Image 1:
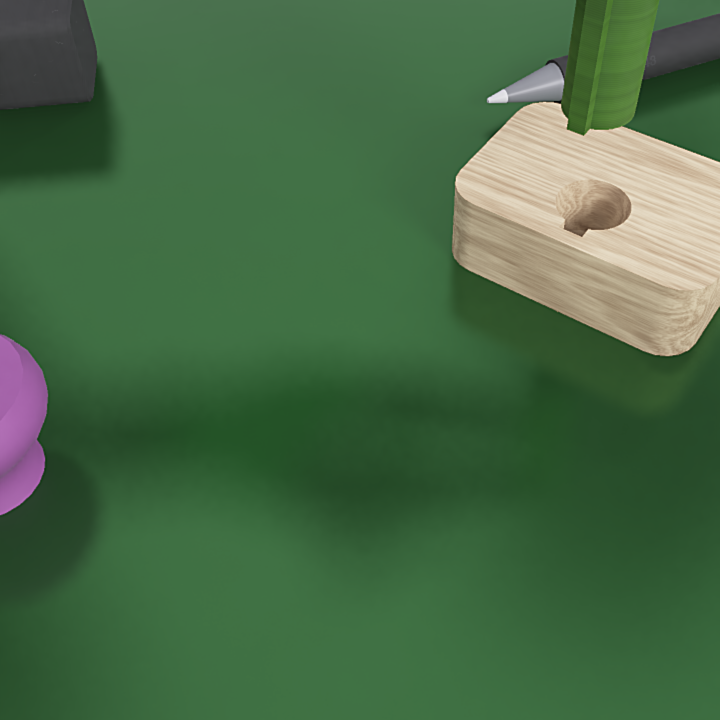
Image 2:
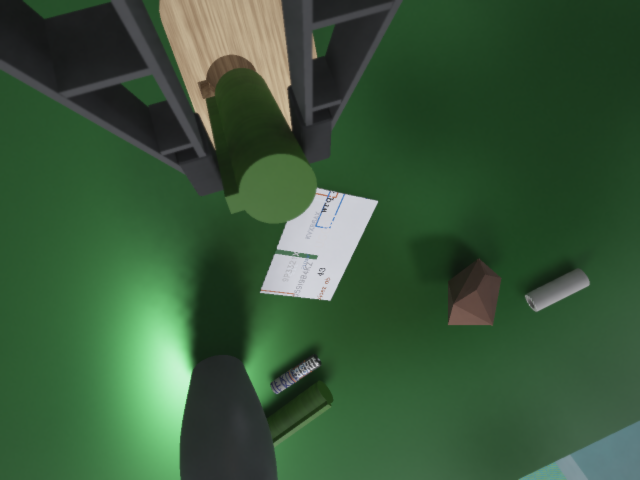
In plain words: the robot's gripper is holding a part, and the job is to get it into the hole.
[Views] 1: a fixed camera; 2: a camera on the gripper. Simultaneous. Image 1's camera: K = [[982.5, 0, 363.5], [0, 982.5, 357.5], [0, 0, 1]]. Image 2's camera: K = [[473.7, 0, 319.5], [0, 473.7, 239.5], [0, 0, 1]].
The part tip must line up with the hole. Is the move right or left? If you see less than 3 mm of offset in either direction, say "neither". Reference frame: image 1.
right
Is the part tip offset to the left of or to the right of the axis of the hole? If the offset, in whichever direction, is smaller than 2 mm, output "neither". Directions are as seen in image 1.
left
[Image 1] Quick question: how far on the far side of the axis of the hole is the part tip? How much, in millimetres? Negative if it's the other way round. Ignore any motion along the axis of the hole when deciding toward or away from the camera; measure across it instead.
2.9
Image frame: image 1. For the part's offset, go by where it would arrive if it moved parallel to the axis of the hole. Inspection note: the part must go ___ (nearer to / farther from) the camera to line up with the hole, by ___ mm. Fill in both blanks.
Nearer to, 2.9 mm
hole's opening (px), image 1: [593, 204]
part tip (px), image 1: [597, 107]
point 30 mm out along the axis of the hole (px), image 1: [609, 124]
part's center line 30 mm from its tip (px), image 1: [615, 11]
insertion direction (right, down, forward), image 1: [0.03, 0.64, 0.77]
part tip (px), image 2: [242, 95]
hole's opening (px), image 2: [232, 81]
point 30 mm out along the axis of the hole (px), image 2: [241, 105]
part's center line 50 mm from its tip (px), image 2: [263, 150]
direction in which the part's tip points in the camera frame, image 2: [-0.26, -0.57, 0.78]
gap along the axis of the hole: 33.0 mm
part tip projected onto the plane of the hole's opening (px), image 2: [232, 70]
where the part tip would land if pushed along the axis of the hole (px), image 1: [581, 196]
